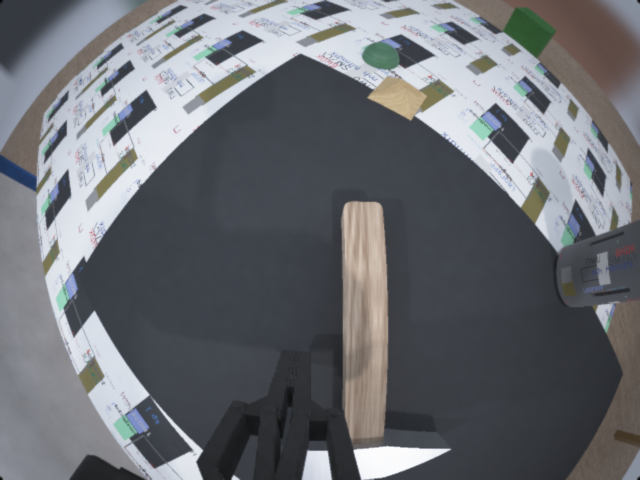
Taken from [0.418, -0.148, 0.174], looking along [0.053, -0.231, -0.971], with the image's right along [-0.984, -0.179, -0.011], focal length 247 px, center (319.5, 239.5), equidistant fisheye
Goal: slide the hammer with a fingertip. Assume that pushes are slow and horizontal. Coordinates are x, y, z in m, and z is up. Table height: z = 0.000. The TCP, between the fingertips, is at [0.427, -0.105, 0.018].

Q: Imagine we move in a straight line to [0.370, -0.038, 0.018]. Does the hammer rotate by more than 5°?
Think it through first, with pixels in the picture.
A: The push goes from [296, 361] to [361, 456].
In the picture, it goes mostly down.
The center of mass is at [356, 445].
The push's line passes through the center of mass.
Pushing down, through the center of mass, slides it with almost no turn.
Answer: No
